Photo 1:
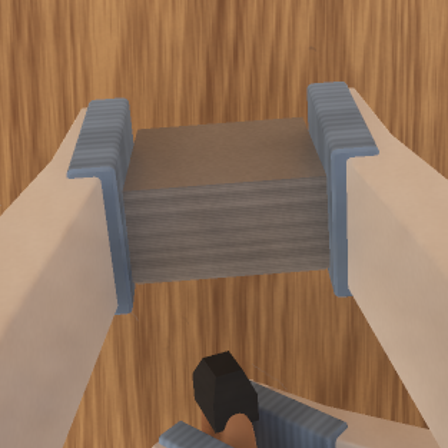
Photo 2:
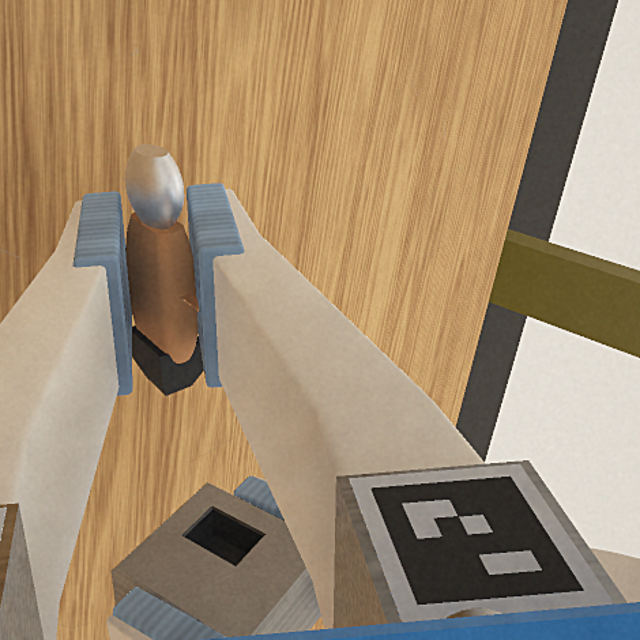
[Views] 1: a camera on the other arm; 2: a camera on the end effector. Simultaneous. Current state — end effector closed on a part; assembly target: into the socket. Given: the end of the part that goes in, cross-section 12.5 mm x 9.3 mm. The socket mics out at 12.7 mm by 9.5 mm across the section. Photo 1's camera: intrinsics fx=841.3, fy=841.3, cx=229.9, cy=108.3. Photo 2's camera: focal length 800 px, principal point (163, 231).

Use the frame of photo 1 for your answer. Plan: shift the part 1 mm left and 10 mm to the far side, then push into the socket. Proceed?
Not yet. That move goes the wrong way. Roll the part 19.6° counterclockwise, as seen from its tail end. Move the part 1 mm left and 10 mm to the near side. Then guide it straight in.
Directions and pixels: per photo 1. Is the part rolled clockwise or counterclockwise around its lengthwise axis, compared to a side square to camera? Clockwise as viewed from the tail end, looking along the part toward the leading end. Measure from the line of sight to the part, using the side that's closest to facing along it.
Clockwise
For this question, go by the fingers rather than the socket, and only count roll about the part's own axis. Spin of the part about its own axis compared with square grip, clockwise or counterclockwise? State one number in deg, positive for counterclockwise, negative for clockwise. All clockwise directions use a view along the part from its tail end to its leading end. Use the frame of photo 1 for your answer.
27.7
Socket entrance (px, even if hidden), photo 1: (203, 232)
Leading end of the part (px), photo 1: (222, 363)
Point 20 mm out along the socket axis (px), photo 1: (212, 331)
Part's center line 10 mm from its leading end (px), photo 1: (225, 406)
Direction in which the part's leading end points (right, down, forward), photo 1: [-0.07, -0.96, -0.27]
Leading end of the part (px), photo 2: (168, 381)
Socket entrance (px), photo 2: (223, 534)
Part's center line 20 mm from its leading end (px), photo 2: (161, 289)
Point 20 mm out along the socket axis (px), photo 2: (218, 455)
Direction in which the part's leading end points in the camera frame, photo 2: [0.07, 0.91, 0.40]
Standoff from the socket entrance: 33 mm
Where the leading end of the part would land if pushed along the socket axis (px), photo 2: (180, 516)
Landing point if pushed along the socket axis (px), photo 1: (209, 208)
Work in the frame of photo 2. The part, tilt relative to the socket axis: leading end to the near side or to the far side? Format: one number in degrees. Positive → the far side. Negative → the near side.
0.3
